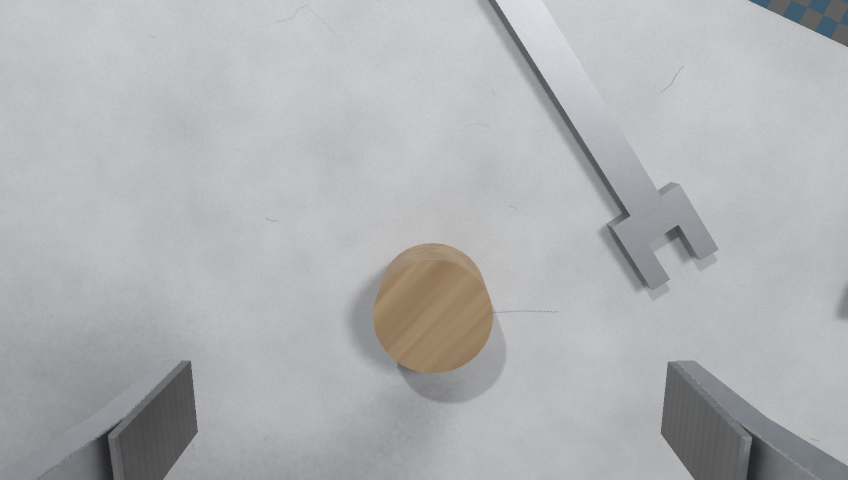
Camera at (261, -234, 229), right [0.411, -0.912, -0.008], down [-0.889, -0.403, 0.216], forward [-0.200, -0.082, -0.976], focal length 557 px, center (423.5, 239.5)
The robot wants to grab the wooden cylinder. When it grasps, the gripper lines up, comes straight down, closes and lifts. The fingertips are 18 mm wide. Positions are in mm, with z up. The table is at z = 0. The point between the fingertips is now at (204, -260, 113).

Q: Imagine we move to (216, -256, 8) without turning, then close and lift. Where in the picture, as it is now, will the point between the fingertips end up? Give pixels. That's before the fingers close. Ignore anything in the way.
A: (431, 242)

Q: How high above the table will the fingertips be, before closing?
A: 8 mm

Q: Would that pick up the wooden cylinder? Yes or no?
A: No
